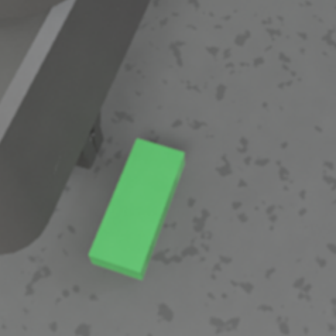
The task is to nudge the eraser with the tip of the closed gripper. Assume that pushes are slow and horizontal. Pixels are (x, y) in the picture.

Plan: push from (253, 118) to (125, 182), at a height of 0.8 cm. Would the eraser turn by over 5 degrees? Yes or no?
Yes
